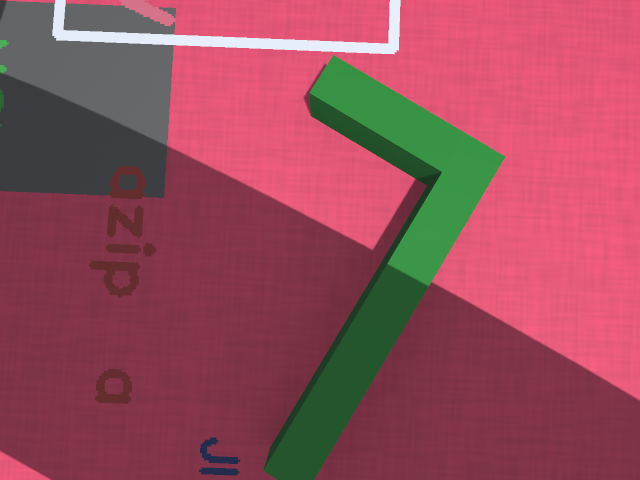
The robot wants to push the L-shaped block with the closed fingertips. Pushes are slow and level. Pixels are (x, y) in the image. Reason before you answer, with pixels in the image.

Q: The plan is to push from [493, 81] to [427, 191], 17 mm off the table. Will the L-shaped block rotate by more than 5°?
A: Center of mass: [382, 254]
Looking along the push, its line passes 2 mm left of the center of mass.
That leaves almost no lever to turn it.
Answer: No.
